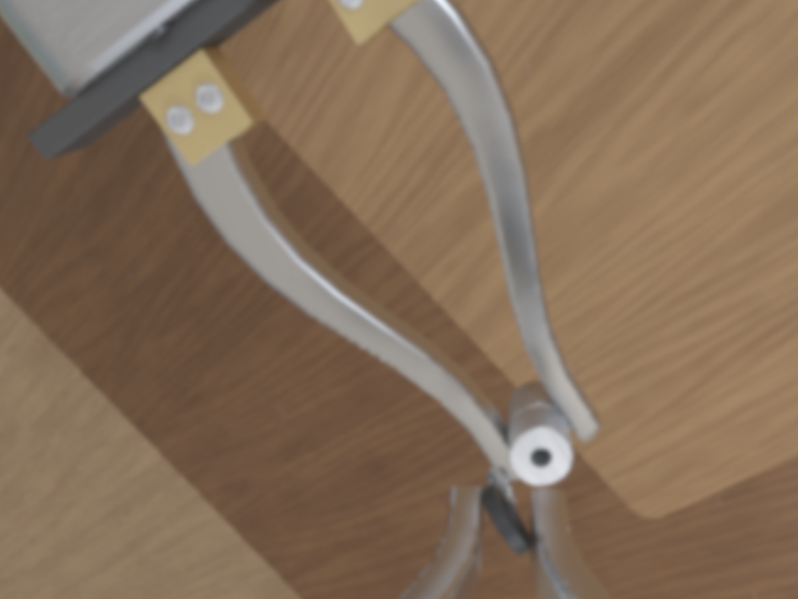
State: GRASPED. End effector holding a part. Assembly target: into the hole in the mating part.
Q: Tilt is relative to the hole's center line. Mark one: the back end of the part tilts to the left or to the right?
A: right
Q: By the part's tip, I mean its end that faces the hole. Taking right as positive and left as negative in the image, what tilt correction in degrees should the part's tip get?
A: 5°
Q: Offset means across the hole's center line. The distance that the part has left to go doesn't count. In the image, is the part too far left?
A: Yes
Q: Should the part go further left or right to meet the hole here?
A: right
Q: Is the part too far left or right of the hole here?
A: left
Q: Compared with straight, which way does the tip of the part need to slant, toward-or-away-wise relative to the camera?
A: Toward the camera
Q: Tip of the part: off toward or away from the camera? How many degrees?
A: Away, 4°
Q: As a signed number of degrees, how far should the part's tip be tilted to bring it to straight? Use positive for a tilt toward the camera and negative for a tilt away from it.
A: +4°
